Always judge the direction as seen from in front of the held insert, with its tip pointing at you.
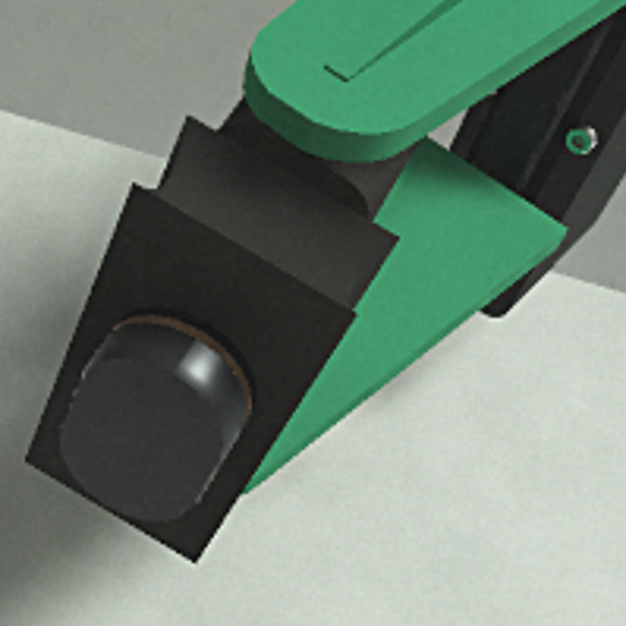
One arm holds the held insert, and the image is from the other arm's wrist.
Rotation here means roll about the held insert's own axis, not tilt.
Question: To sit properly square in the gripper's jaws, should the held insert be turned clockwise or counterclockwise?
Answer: counterclockwise
